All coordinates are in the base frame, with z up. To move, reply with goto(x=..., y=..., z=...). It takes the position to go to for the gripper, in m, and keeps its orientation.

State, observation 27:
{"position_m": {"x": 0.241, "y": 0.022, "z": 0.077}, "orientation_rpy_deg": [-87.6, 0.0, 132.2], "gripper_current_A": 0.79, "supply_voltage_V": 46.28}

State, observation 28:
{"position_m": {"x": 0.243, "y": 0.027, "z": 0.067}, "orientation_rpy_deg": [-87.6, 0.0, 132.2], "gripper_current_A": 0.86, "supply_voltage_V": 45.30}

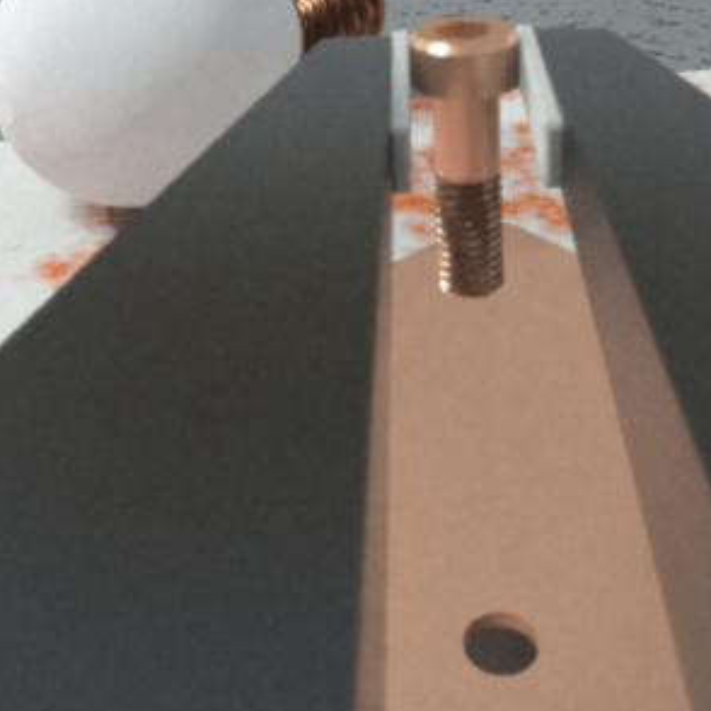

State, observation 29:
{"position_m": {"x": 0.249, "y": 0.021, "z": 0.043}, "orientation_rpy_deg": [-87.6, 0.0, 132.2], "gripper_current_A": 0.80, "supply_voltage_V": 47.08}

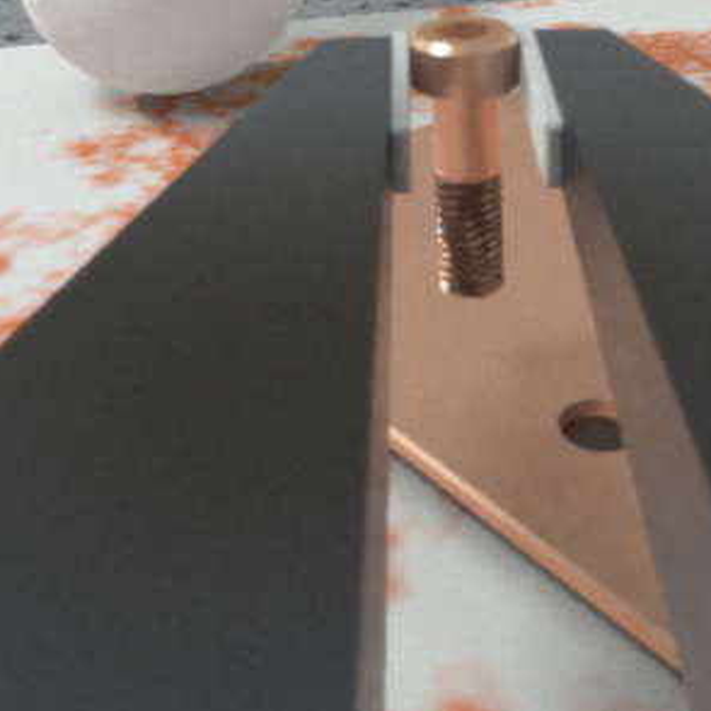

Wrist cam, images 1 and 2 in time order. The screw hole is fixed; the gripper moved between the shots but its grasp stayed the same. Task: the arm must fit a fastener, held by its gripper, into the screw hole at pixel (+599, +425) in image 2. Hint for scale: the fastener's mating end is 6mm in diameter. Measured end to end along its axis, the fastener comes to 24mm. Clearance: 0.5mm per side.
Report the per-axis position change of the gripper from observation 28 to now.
{"x": 0.006, "y": -0.006, "z": -0.024}

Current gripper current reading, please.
0.80 A

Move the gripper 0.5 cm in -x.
goto(x=0.244, y=0.021, z=0.043)
